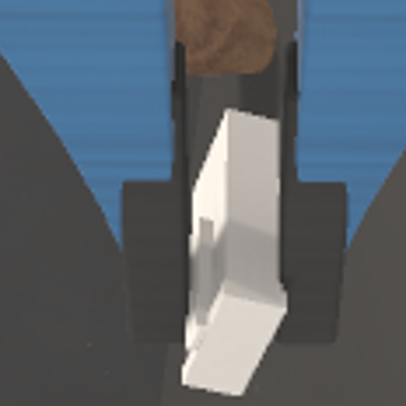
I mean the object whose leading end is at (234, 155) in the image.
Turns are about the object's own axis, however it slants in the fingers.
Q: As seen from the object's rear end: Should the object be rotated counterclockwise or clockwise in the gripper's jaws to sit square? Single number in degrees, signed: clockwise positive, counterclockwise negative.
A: -18
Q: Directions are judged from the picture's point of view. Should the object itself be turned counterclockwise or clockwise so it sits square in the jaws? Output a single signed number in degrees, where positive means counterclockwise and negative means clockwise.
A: 18
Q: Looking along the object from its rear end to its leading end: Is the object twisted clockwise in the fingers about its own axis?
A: Yes
